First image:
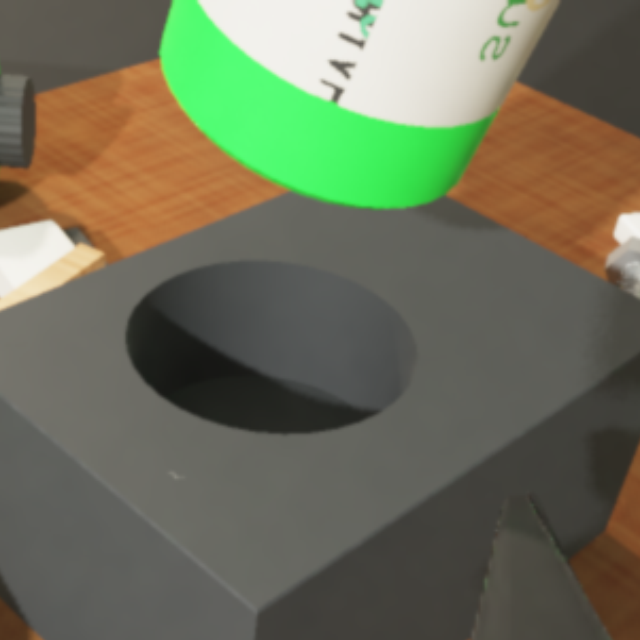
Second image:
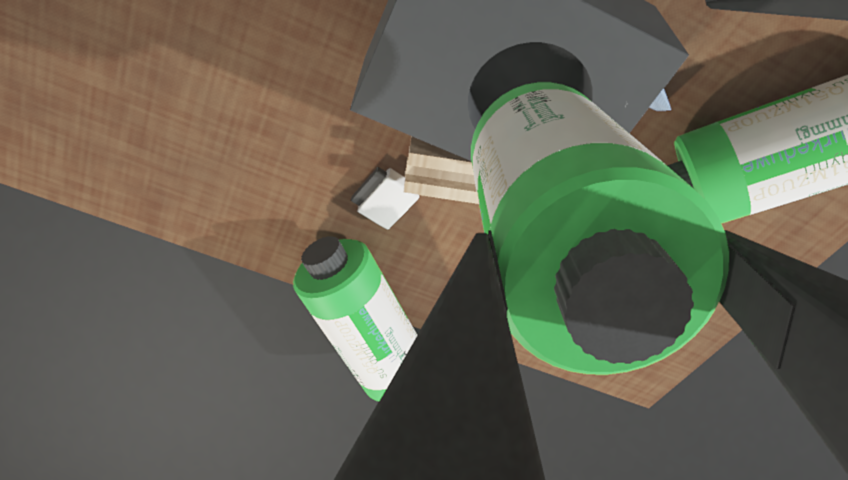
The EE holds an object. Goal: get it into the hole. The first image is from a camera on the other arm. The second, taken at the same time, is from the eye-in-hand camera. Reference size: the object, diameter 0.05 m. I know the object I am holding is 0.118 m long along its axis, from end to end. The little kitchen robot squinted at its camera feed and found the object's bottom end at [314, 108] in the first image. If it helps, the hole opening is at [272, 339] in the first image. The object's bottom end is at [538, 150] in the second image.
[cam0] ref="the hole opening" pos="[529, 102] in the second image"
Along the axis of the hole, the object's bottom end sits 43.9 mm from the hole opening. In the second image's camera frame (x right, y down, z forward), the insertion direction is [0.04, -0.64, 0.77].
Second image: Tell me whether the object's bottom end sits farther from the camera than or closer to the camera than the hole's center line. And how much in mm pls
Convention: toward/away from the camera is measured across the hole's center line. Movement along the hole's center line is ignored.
3 mm closer
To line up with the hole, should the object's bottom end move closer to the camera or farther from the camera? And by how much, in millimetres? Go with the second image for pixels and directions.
3 mm farther
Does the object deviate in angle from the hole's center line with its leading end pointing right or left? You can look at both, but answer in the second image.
left
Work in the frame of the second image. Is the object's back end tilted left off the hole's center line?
no
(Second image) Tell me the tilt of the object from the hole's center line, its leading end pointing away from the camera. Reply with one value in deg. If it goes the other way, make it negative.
15
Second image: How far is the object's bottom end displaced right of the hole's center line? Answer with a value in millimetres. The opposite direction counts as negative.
0
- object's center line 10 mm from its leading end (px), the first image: [338, 51]
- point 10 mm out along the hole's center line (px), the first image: [277, 292]
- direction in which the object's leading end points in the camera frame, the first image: [-0.33, 0.59, 0.74]
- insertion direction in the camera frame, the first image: [-0.08, 0.72, 0.69]
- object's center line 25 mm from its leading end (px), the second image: [549, 170]
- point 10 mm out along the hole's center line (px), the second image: [531, 113]
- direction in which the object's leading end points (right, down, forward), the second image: [0.02, -0.40, 0.92]
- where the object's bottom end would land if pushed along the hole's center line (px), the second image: [528, 95]
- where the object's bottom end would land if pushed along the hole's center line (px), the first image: [288, 341]
